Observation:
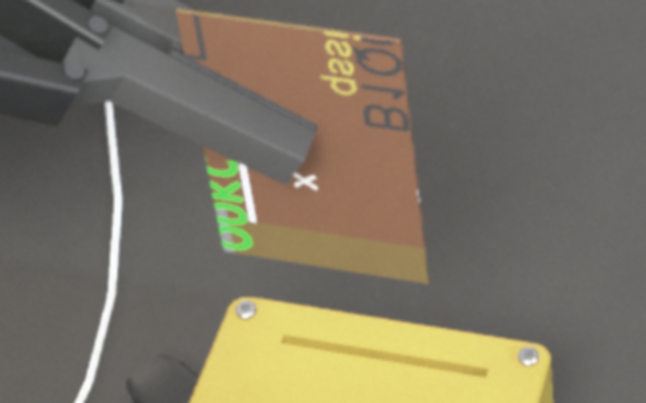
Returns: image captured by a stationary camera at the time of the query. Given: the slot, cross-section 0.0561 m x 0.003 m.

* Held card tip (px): x=325, y=266
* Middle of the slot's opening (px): x=383, y=355
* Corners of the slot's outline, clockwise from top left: x=283, y=334, x=489, y=368, x=486, y=377, x=280, y=343
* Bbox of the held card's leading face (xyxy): [229, 249, 423, 283]
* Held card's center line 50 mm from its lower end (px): x=304, y=131
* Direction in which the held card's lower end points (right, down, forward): [0.06, 0.75, 0.66]
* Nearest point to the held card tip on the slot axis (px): x=372, y=272
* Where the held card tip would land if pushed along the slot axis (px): x=338, y=349
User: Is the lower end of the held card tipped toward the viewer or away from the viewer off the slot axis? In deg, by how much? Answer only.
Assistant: 0°
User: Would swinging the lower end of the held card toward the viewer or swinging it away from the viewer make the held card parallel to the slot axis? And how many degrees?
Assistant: 0°
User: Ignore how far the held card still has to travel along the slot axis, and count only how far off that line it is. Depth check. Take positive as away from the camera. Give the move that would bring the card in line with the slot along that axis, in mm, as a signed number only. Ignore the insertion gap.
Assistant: -5
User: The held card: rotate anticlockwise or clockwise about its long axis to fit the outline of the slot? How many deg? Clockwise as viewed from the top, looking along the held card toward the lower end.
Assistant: 0°
